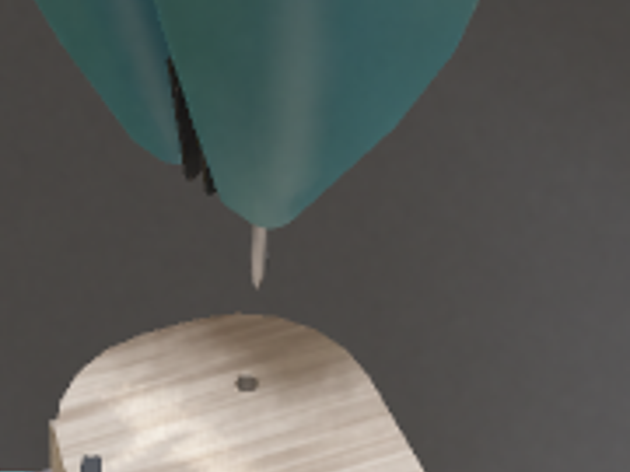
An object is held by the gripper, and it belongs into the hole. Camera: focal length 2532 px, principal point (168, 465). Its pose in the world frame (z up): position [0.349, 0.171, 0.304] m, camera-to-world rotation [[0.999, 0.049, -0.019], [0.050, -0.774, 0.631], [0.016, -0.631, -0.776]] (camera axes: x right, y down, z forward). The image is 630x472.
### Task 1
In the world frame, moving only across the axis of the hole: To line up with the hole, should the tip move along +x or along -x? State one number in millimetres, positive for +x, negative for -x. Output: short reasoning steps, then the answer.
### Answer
Move right ≈ -0.5 mm, along [1.00, -0.02, 0.00]
Move to the far side ≈ 1.6 mm, along [0.02, 1.00, 0.00]
x: -0.5 × 1.0 + 1.6 × 0.02 = -0.5 mm
Answer: -0.5
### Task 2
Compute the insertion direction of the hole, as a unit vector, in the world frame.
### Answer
[0.00, 0.00, -1.00]
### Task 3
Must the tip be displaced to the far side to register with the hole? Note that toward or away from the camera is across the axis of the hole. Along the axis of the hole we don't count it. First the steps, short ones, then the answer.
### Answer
Tip at (257, 287), hole at (246, 382)
Gap along the axis ≈ 15.9 mm
Pushed straight in, it lands at (250, 395)
Its miss has a component of 12.3 px to the near side
Scale that way ≈ 7.46 px/mm
Offset = 12.3 / 7.46 = 1.6 mm
Answer: yes
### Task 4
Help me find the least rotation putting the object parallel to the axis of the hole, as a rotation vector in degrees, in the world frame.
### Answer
[0, 0, 0]
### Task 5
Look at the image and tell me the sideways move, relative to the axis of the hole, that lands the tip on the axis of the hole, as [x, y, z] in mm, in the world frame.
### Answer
[-0.4, 1.7, 0.0]
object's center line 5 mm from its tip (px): (259, 250)
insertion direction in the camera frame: [-0.02, 0.63, 0.78]
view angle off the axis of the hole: 41 degrees
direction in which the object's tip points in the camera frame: [-0.02, 0.64, 0.77]
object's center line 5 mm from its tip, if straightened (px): (259, 251)
